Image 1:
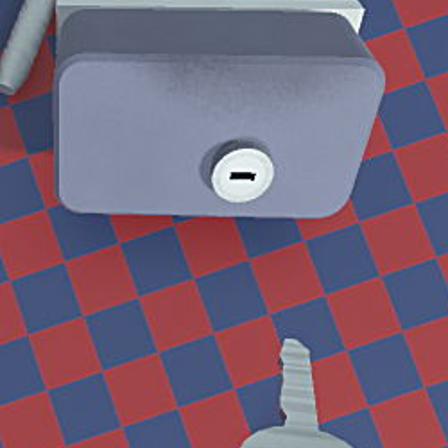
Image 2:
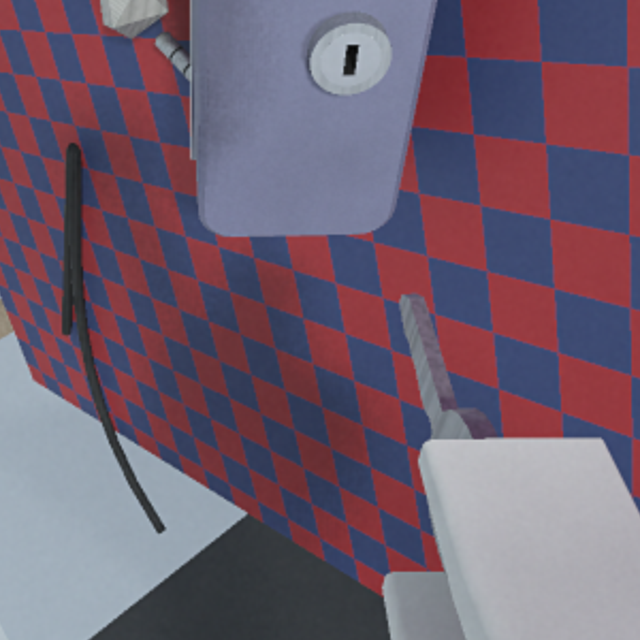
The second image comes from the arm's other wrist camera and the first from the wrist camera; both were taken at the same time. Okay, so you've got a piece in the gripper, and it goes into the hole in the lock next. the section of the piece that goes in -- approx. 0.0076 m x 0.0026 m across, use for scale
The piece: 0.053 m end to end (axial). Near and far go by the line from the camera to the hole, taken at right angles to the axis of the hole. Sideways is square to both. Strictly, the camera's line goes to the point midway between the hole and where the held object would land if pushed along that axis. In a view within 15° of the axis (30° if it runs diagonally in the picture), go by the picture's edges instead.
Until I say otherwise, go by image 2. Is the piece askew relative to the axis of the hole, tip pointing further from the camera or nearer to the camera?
Nearer
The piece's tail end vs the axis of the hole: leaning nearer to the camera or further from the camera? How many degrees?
7 degrees further
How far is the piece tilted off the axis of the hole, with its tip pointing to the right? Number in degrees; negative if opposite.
-1
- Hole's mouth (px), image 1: (242, 176)
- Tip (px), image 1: (289, 342)
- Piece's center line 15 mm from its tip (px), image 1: (293, 392)
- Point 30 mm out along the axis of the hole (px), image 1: (257, 231)
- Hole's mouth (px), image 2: (350, 60)
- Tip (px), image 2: (407, 298)
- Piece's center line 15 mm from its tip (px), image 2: (428, 369)
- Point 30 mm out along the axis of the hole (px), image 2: (371, 138)
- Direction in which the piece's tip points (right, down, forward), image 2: [-0.06, -0.79, 0.61]
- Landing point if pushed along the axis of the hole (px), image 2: (346, 60)
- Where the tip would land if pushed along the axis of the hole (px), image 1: (242, 173)
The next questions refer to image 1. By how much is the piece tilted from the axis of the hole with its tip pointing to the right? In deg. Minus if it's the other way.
7
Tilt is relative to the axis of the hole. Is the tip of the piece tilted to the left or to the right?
The tip is tilted to the right.
